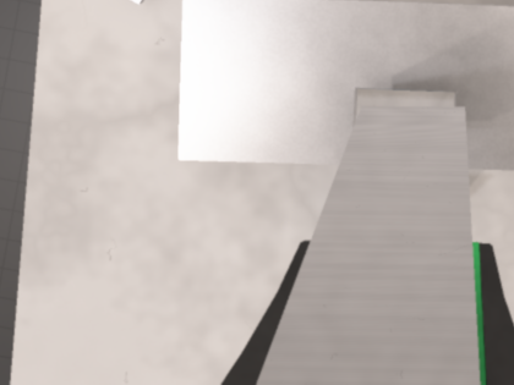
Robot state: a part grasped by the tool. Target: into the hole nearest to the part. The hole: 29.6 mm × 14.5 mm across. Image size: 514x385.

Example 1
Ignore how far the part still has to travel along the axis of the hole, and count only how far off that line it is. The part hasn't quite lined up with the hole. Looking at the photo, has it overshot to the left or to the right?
It has overshot to the right.

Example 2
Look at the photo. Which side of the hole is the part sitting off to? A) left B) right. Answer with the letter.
B

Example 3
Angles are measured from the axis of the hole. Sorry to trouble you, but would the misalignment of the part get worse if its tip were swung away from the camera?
No

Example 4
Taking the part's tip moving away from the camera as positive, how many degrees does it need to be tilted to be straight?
7°

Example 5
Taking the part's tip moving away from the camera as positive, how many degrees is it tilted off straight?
-7°

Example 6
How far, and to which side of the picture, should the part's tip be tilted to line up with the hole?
2° to the left

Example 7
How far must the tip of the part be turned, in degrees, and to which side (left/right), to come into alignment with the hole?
2 degrees, left

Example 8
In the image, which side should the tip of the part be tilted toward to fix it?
Left

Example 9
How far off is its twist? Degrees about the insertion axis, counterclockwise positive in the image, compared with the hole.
+3
